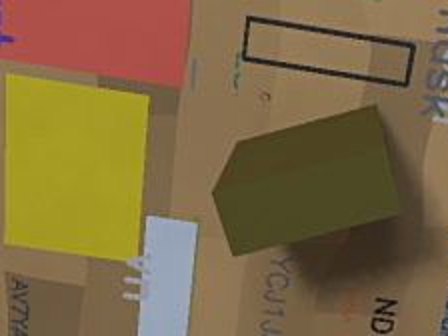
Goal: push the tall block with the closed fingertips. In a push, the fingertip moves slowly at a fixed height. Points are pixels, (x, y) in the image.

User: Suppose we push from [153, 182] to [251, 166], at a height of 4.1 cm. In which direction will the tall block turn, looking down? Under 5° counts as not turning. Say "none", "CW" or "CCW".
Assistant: CW

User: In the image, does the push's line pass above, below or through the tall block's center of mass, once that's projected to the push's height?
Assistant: Above it
